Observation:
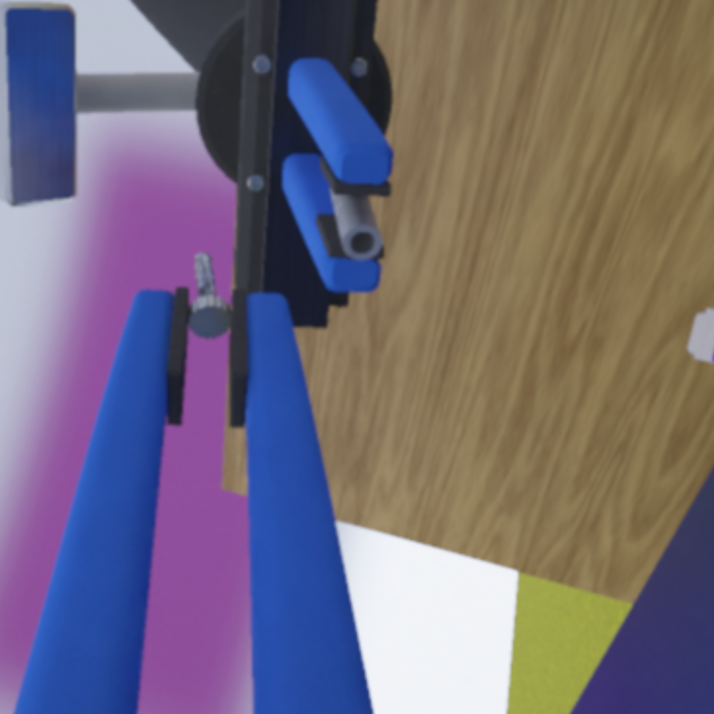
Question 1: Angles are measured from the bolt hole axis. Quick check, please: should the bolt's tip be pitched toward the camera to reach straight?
No
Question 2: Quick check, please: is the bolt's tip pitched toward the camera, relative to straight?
Yes
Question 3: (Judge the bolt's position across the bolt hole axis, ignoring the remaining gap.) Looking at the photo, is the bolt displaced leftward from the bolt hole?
Yes
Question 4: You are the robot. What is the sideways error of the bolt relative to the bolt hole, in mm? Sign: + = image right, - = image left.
-28.0 mm
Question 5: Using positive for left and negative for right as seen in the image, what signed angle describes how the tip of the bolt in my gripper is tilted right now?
4.3°
